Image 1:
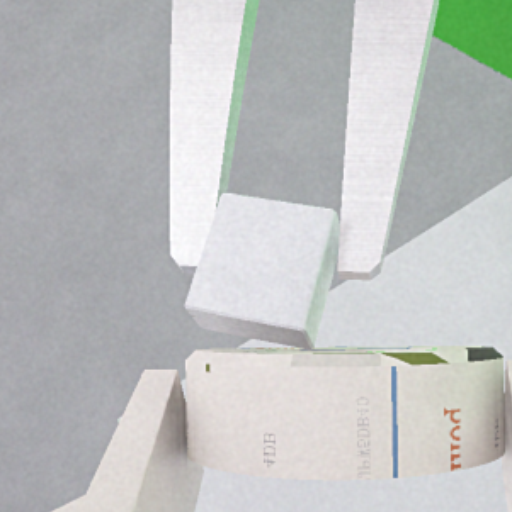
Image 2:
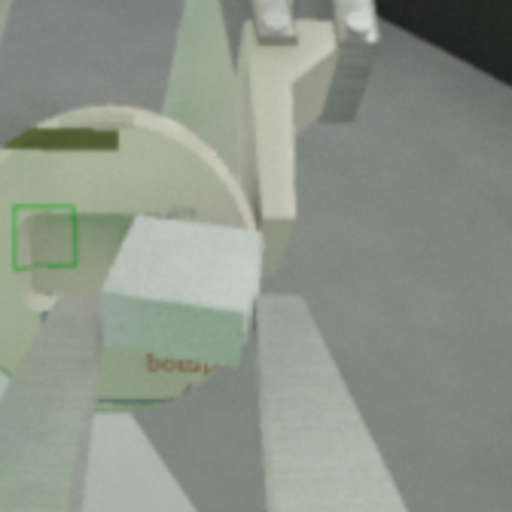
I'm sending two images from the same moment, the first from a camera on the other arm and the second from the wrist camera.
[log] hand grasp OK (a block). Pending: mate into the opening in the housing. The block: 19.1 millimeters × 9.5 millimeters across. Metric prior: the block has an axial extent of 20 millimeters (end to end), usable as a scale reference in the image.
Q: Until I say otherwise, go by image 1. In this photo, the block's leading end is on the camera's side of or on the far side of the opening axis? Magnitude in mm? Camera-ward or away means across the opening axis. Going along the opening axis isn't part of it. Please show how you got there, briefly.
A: Image 1: leading end at [248, 329], opening at [349, 350]
Image 2: leading end at [197, 249], opening at [98, 264]
Let g be the gap along the axis, d the offset away from image 1's camera, and s the offset to the right in image 1
s ≈ -15.1 mm
In image 1 it looks 3.1 mm out along the axis: 1.0 g + 0.02 d = 3.1
In image 2 it looks -6.2 mm out along the axis: 0.23 g + 0.88 d + 0.42 s = -6.2
Solving: g = 3.1 mm, d = -0.7 mm
Final answer: 0.7 mm to the camera's side
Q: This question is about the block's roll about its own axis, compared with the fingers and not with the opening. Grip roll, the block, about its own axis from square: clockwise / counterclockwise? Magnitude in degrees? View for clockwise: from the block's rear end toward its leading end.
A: 3° clockwise
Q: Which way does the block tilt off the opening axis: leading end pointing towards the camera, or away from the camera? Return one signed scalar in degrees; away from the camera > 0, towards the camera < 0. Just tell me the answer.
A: -18
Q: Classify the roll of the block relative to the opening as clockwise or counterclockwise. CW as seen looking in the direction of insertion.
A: clockwise
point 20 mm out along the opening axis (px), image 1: [347, 220]
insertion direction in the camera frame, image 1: [0.02, 0.98, -0.21]
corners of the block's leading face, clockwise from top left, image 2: [135, 213], [265, 230], [258, 285], [133, 267]
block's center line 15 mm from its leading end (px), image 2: [178, 307]
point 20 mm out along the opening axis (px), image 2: [88, 298]
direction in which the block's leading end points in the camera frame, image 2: [0.17, -0.46, 0.87]
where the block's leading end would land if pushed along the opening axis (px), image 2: [196, 245]
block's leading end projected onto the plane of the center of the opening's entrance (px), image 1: [249, 350]
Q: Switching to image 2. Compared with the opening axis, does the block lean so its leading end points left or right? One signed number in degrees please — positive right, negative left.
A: 12
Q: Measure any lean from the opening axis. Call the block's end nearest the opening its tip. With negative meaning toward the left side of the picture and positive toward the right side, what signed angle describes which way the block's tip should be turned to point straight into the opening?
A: -12°
